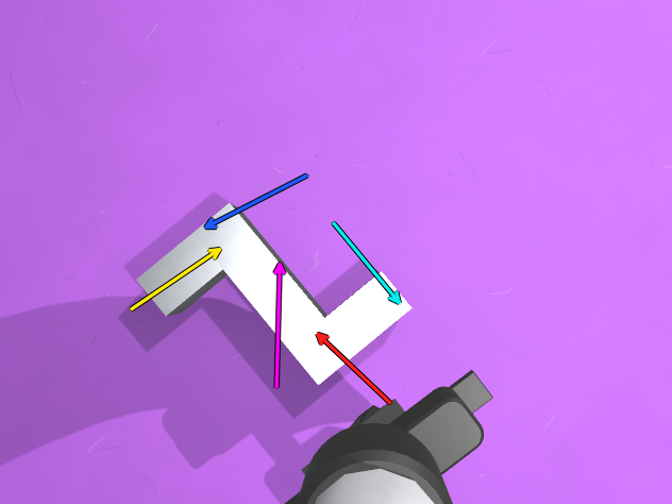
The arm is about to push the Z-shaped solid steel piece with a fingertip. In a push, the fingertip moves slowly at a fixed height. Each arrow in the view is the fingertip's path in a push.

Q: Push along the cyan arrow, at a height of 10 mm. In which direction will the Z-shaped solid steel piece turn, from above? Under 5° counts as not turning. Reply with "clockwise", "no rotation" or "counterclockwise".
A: clockwise
